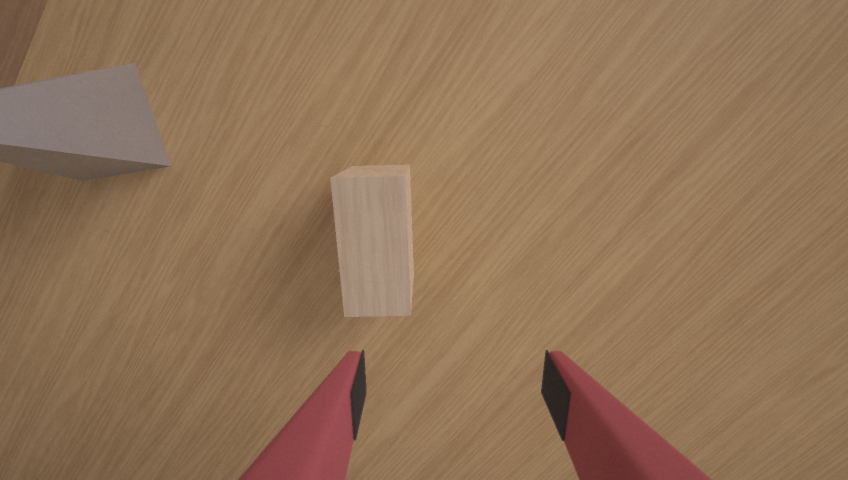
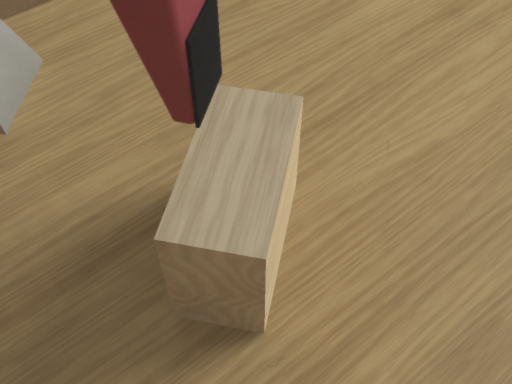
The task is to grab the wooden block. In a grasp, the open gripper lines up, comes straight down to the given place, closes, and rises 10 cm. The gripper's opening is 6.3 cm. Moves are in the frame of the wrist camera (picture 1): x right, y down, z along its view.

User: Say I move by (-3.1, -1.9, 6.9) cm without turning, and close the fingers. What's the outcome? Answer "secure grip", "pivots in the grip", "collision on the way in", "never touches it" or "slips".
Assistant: secure grip

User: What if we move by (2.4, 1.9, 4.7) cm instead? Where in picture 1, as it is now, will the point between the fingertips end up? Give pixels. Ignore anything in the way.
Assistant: (495, 376)

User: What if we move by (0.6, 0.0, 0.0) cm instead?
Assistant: (470, 371)

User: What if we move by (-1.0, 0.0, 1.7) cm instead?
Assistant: (424, 356)
